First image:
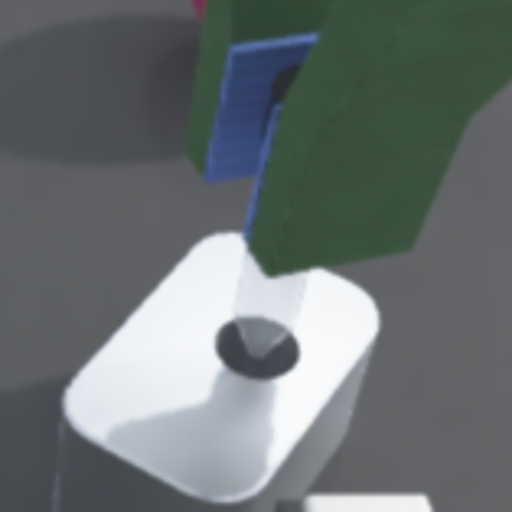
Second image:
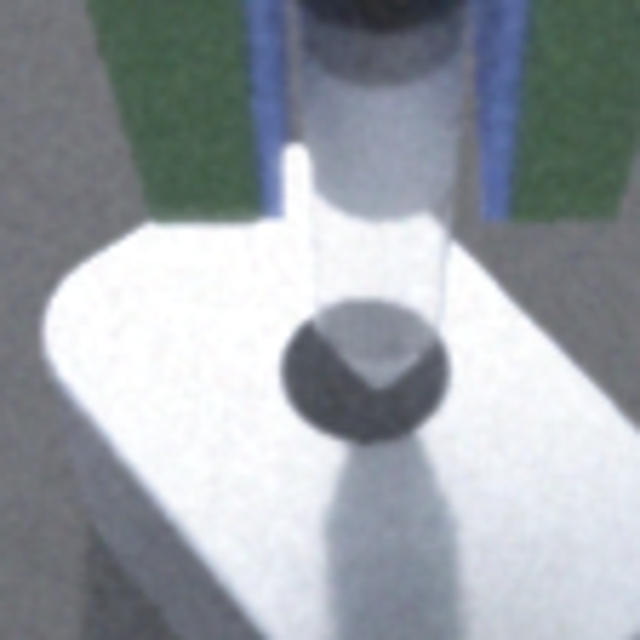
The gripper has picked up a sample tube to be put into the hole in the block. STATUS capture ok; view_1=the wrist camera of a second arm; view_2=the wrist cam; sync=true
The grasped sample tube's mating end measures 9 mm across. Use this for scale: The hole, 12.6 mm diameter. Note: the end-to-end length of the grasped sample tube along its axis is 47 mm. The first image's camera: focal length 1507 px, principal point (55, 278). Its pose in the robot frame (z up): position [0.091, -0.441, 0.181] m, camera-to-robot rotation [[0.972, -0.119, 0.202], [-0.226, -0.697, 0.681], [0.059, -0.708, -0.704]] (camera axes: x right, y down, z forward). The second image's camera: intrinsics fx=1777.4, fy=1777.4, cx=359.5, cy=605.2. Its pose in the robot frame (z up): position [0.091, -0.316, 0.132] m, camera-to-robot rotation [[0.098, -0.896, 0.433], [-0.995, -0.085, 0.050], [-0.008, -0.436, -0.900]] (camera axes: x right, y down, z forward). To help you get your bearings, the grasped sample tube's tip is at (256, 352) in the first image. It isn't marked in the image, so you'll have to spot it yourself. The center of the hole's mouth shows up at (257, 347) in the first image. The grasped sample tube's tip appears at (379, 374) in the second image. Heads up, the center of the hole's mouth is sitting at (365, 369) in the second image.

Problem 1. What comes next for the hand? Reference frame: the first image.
It's lined up and straight, so slide it straight in.
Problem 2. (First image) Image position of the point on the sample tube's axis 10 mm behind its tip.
(267, 303)
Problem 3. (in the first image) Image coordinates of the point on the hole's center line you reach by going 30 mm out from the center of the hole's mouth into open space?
(293, 189)
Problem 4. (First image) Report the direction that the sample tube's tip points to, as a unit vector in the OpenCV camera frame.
[-0.06, 0.71, 0.71]
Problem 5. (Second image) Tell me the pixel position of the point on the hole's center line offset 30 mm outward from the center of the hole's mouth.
(362, 72)
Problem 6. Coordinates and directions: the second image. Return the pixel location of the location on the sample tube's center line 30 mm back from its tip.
(381, 78)
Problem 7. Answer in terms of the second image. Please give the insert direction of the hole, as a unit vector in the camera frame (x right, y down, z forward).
[0.01, 0.44, 0.90]
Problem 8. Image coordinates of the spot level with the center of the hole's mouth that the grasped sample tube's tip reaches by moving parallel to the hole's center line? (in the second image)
(379, 375)
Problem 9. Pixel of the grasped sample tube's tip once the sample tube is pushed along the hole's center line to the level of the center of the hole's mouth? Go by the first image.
(256, 353)
